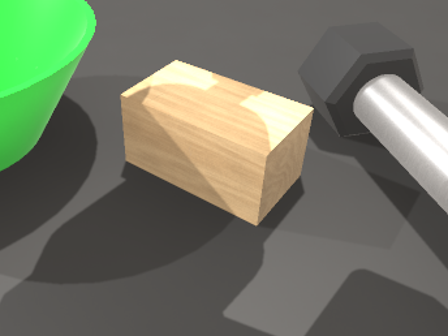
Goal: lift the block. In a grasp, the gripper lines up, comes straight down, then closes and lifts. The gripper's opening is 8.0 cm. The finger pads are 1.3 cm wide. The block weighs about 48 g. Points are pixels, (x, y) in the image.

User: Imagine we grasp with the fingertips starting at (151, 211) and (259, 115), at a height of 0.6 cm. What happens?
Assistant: It's held firmly, and lifts cleanly.
